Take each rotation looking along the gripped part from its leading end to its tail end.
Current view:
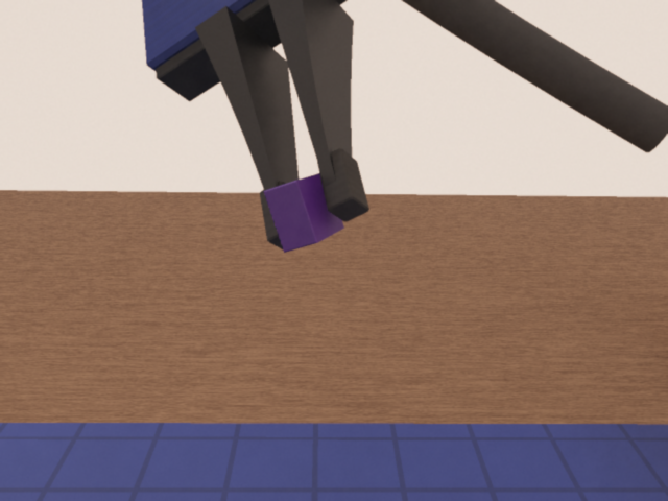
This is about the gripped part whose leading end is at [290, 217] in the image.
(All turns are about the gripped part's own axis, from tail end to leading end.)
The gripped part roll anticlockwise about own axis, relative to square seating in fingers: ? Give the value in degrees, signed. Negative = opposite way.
-9

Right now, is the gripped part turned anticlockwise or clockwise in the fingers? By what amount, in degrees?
clockwise, 9°
